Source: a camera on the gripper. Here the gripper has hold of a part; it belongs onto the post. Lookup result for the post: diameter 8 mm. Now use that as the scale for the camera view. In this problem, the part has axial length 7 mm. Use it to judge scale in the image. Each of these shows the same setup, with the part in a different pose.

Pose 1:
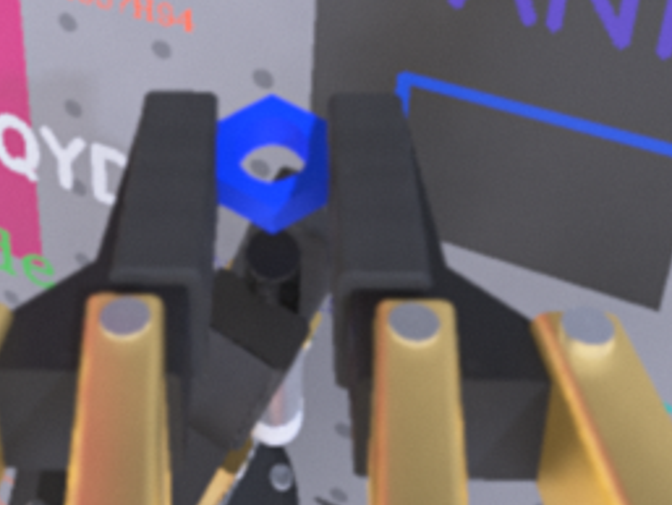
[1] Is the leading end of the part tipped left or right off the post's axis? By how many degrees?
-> 0°
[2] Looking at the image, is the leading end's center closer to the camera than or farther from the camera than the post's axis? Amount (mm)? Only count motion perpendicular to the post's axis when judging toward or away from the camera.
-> farther, 0.1 mm
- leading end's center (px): [272, 176]

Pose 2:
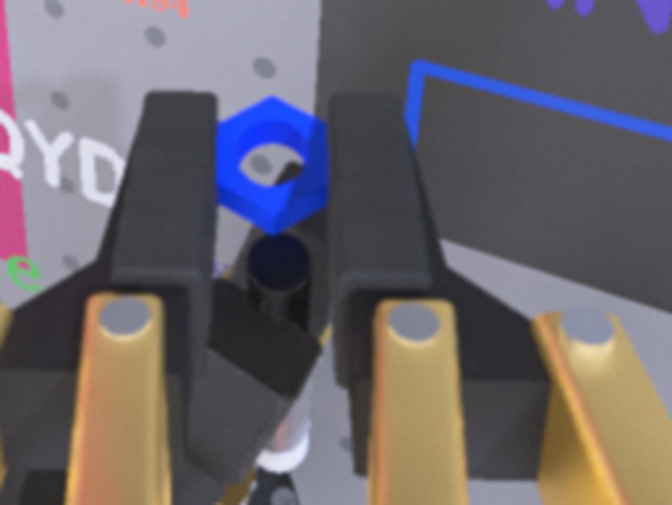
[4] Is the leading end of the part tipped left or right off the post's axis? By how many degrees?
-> 0°
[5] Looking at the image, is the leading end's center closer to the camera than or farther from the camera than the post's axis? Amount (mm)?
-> farther, 9.7 mm
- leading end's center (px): [272, 176]
